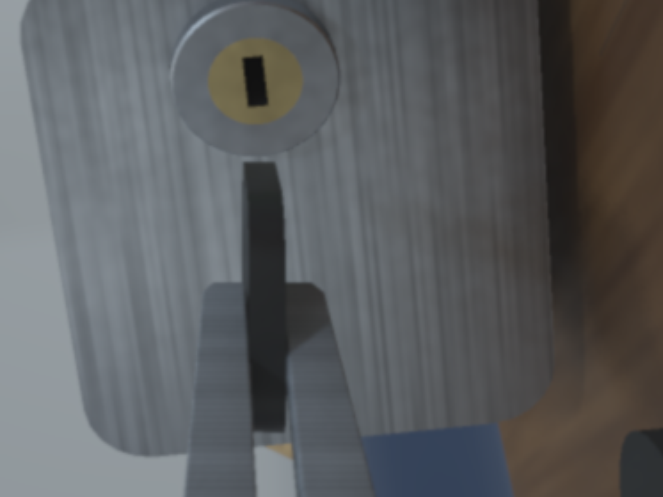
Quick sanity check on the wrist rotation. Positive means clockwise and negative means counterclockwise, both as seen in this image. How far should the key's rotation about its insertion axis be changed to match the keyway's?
-7°

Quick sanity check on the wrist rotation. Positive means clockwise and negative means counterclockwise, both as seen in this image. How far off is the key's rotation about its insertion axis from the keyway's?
7°

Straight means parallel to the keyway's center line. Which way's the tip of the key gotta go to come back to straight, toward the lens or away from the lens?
Toward

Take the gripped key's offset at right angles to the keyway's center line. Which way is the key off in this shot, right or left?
It's off to the left.

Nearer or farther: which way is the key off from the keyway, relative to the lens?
Farther

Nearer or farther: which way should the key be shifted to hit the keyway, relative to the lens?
Nearer
